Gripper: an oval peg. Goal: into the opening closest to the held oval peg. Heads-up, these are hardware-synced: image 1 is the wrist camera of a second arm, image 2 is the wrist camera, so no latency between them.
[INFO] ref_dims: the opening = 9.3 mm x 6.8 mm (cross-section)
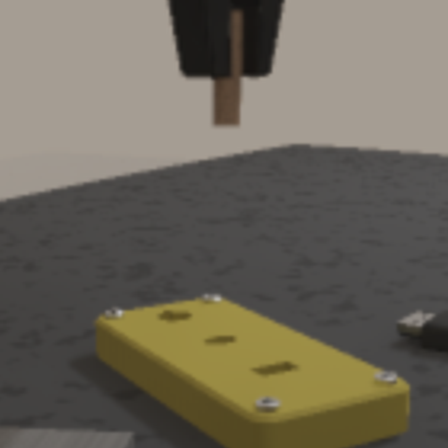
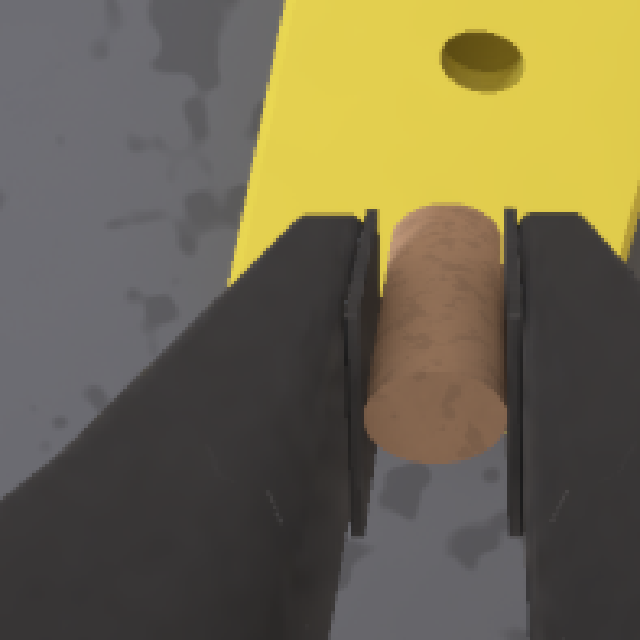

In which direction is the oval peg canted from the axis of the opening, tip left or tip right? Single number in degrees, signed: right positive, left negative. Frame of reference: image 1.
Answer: 0.0

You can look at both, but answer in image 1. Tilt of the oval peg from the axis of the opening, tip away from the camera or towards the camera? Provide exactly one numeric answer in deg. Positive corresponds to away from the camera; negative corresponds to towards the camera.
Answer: 0.0

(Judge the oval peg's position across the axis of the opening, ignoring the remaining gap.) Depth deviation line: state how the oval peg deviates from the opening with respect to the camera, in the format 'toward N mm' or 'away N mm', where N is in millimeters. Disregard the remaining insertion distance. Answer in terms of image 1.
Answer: away 1 mm

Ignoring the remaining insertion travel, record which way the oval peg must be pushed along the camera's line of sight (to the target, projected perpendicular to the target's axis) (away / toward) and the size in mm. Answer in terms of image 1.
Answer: Toward, 1 mm

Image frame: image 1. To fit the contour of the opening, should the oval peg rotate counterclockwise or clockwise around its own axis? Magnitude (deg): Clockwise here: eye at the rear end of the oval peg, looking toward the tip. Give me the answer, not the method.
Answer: 13.2° clockwise
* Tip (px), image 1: (226, 125)
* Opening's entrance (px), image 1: (220, 340)
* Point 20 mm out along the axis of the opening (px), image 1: (218, 266)
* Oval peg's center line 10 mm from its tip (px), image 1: (226, 86)
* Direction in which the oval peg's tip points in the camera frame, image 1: [-0.02, 0.95, 0.31]
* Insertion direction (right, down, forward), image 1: [-0.02, 0.95, 0.31]
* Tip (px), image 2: (446, 240)
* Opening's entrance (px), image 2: (482, 61)
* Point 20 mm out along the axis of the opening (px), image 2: (482, 112)
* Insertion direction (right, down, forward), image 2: [0.02, -0.25, 0.97]
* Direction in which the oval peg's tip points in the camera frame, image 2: [0.02, -0.25, 0.97]
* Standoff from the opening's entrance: 56 mm
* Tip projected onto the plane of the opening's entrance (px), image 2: (457, 58)
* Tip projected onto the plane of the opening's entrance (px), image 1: (228, 338)
